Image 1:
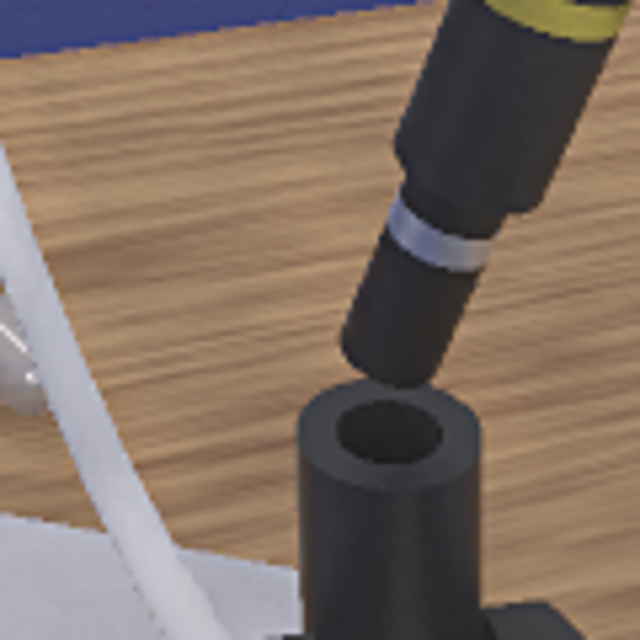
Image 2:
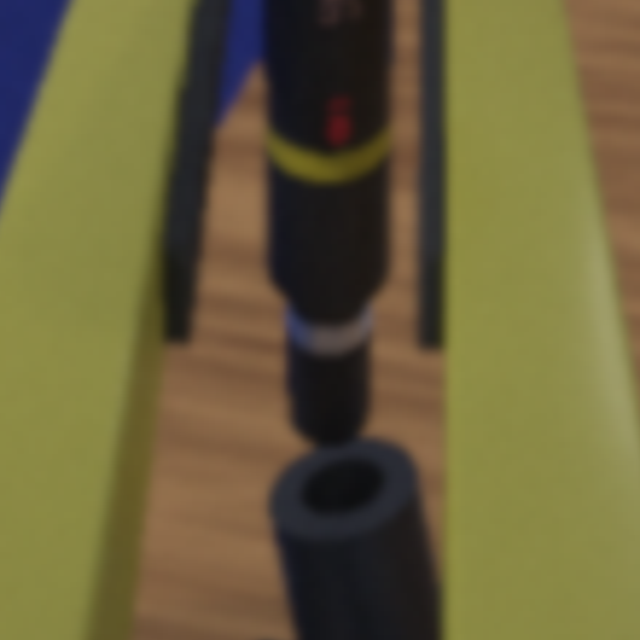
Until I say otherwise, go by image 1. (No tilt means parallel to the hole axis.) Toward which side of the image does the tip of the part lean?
Left
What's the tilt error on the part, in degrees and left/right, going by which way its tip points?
19° left
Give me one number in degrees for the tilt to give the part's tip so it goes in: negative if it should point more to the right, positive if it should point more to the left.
-19°
